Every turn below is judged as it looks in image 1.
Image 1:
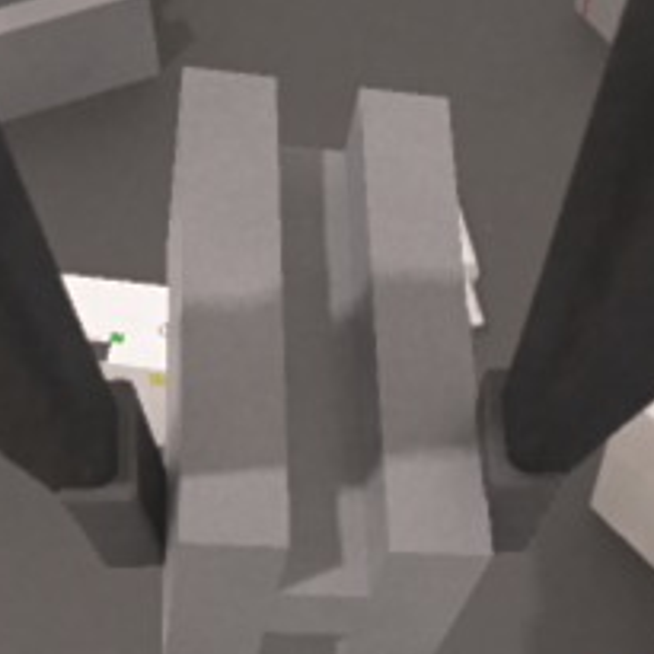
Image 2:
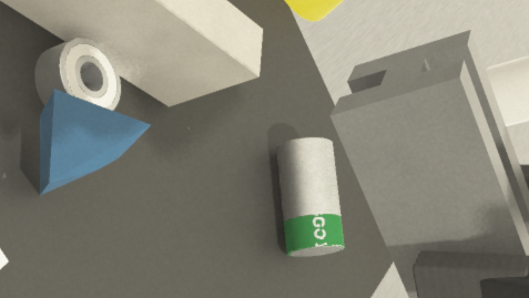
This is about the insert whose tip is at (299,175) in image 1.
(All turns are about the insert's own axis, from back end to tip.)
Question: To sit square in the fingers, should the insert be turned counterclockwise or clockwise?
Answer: Counterclockwise
